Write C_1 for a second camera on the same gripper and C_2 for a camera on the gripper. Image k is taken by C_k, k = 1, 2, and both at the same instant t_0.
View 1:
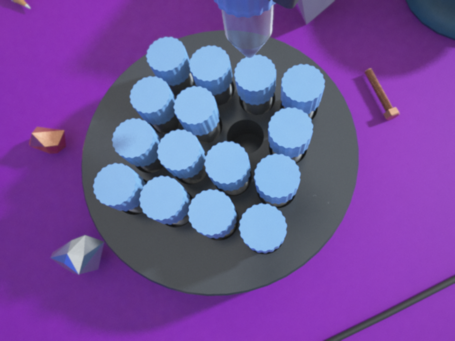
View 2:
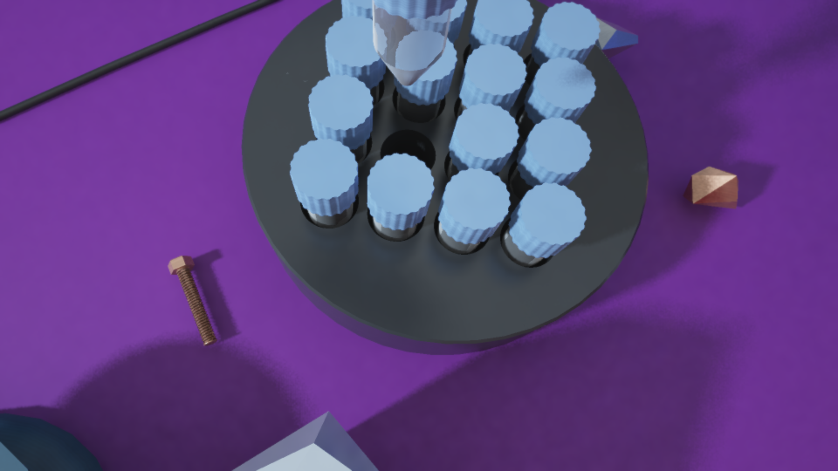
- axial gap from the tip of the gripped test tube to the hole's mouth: 59 mm
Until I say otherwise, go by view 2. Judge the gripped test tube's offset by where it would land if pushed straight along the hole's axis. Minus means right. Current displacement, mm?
3 mm
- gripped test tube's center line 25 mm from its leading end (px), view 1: (247, 5)
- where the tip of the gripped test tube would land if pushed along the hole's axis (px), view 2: (394, 180)
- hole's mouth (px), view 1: (245, 136)
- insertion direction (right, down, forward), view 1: [0.10, 0.28, 0.96]
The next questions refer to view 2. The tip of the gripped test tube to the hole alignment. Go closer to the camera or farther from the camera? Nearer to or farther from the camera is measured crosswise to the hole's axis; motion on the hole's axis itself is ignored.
farther
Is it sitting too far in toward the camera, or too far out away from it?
Too far in toward the camera
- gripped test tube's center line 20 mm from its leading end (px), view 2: (411, 20)
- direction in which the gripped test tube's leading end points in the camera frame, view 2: [-0.05, 0.32, 0.94]
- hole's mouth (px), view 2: (408, 154)
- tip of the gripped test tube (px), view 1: (249, 53)
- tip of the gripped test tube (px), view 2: (406, 79)
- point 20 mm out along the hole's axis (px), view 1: (242, 121)
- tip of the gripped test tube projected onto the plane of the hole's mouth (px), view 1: (256, 119)
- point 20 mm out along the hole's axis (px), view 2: (412, 125)
